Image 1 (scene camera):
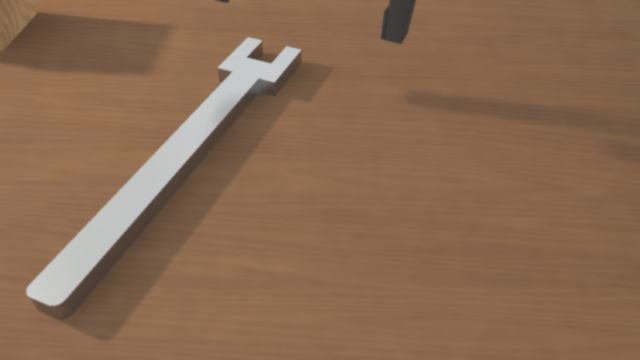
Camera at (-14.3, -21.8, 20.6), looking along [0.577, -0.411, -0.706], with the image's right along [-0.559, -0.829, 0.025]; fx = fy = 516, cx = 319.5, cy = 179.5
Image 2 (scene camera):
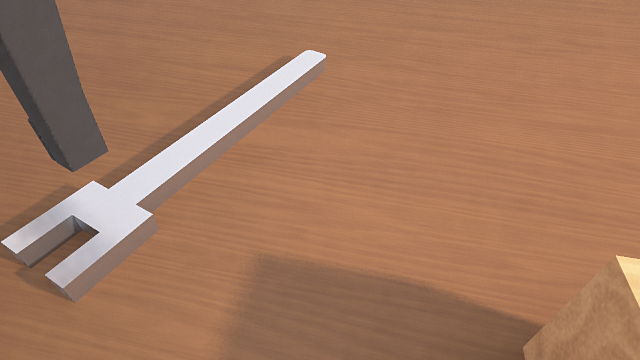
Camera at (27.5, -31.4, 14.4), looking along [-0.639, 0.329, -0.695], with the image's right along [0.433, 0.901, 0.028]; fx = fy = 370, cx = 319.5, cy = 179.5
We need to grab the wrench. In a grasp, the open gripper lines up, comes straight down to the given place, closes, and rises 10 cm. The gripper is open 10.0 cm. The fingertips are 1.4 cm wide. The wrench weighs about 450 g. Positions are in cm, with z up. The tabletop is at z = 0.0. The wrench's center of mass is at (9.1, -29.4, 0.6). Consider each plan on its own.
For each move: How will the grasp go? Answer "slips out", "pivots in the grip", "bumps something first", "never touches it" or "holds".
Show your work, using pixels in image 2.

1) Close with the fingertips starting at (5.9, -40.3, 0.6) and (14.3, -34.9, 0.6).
Open fingertips: (0, 155) and (118, 233)
Their height above the table: 0.6 cm
Way in: a finger hits the wrench at (130, 219).
Answer: bumps something first

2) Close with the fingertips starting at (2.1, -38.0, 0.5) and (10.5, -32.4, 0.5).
Open fingertips: (50, 113) and (161, 169)
Their height above the table: 0.5 cm
Way in: a finger hits the wrench at (170, 155).
Answer: bumps something first

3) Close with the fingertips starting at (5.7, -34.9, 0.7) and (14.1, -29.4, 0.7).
Open fingertips: (105, 129) and (234, 193)
Their height above the table: 0.7 cm
Way in: clear.
The fingers overlap it by 0.4 cm from their tips.
Width at the pads: 1.9 cm
Once gripped, the pads press on it head-on.
Weight: about 450 g
Center of mass: (210, 140), 2.7 cm horizontally from the middle of where it's gripped
The pads can hold that.
Answer: holds
